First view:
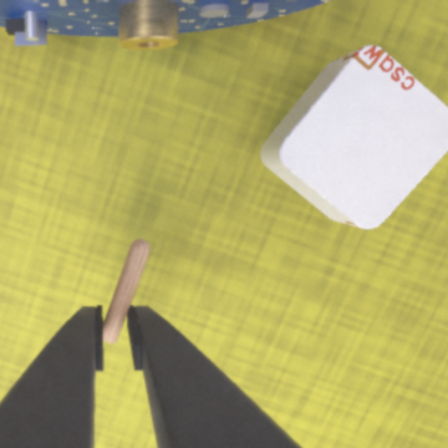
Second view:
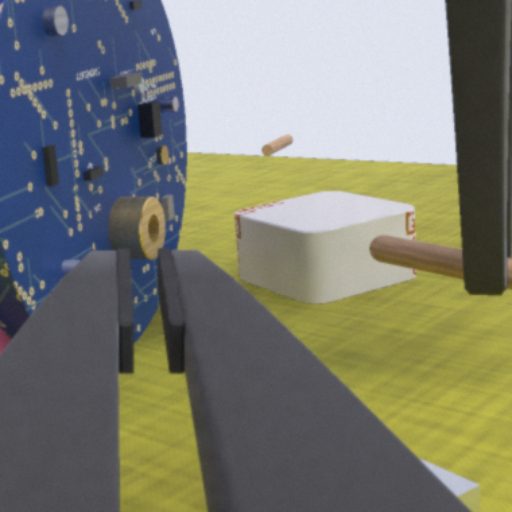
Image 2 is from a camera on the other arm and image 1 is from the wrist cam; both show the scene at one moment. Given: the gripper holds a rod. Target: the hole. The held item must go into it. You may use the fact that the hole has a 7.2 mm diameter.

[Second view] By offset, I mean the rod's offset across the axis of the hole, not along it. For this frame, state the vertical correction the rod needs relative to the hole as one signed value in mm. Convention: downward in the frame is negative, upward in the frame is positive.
+4 mm
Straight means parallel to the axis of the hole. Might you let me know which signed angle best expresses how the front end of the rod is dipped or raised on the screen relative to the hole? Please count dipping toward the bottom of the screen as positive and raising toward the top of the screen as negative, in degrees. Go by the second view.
-9°
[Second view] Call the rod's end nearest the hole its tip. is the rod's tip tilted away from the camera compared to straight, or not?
yes
